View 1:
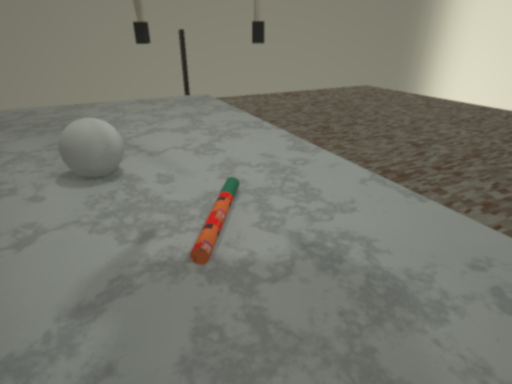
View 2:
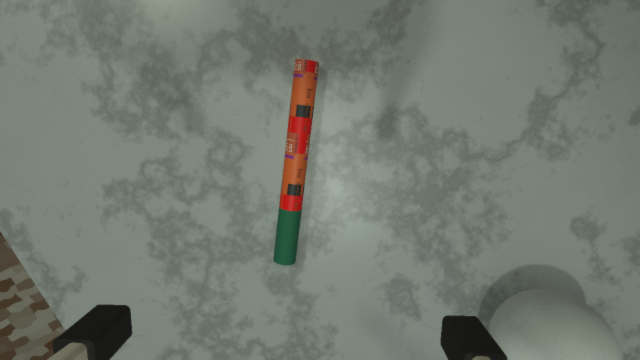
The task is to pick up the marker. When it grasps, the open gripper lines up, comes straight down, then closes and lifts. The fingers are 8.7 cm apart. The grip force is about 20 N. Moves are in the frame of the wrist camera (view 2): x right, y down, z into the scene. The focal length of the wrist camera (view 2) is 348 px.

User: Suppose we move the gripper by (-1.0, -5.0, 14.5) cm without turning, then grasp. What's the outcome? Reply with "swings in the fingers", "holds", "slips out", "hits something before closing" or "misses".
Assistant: holds

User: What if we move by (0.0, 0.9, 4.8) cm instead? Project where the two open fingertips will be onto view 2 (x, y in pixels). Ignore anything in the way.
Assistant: (193, 295) and (401, 302)

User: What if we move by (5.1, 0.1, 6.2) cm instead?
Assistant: (314, 269) and (504, 275)

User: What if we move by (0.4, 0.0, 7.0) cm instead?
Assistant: (218, 261) and (397, 267)
